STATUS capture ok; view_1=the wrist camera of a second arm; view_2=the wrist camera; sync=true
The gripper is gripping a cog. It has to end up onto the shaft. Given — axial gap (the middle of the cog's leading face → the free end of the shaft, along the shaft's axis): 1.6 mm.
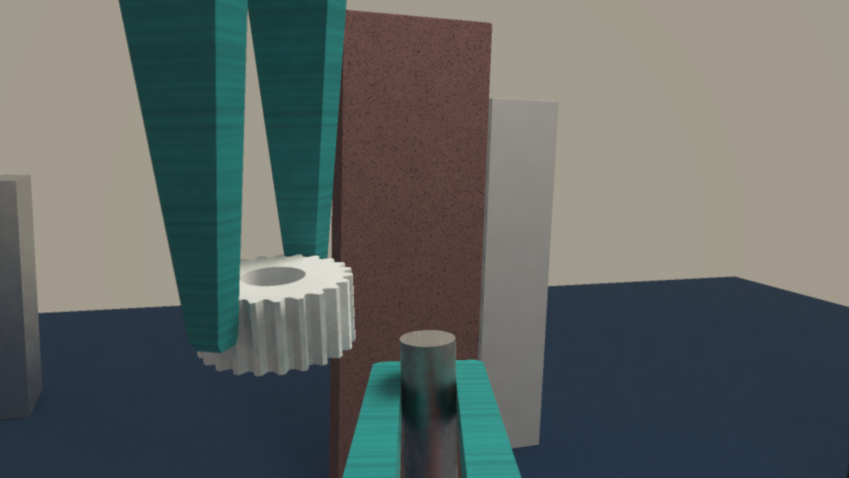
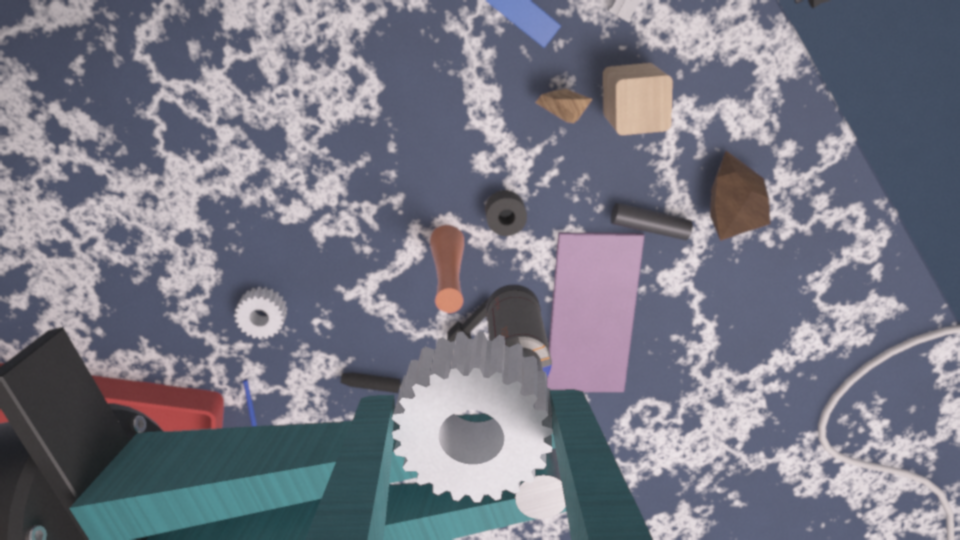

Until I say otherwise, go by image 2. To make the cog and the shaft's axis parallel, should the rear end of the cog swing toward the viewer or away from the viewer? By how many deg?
toward, 2°

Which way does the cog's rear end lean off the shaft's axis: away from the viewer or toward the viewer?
away

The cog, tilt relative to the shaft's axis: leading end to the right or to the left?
right

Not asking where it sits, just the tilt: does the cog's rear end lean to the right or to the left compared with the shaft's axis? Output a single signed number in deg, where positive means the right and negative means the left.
-5

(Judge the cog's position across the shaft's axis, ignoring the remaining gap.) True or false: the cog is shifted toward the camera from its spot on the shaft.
True

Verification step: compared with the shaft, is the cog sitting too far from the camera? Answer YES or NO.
NO

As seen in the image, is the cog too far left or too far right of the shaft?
Too far left
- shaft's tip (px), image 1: [427, 338]
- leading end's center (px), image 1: [277, 342]
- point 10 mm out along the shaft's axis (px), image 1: [426, 290]
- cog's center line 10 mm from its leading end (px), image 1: [274, 293]
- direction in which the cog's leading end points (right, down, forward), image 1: [0.01, 0.97, 0.25]
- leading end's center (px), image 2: [476, 397]
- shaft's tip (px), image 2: [542, 497]
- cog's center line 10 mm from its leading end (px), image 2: [472, 426]
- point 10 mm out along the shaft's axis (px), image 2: [546, 528]
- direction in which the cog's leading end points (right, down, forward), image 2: [0.06, -0.41, 0.91]
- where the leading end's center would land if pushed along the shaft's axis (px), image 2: [475, 393]
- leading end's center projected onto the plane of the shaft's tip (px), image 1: [278, 349]

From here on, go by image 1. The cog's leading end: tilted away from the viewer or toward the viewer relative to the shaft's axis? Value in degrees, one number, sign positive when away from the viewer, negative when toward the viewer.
5

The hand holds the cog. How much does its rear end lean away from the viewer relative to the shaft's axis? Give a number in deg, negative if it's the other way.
-5
